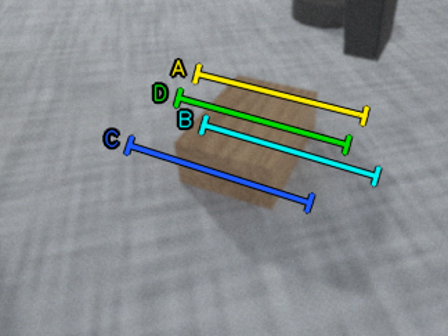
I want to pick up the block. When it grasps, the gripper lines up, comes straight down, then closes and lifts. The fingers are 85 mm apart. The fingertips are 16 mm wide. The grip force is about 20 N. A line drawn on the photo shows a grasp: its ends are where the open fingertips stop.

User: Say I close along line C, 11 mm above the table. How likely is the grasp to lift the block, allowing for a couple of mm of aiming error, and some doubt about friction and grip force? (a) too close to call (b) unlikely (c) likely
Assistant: c
